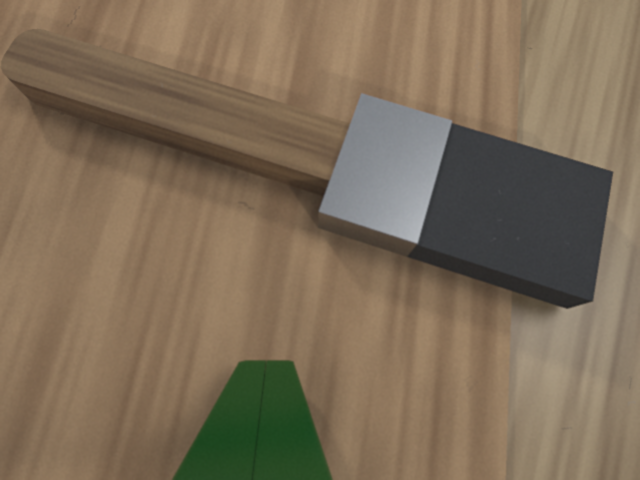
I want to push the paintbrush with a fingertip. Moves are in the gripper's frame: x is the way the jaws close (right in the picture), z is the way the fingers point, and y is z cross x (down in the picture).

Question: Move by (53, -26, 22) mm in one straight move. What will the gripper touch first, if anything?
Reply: The paintbrush

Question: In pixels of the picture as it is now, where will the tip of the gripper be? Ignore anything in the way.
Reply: (471, 233)

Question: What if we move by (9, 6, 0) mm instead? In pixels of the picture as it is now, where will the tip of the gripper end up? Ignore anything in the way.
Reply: (303, 384)
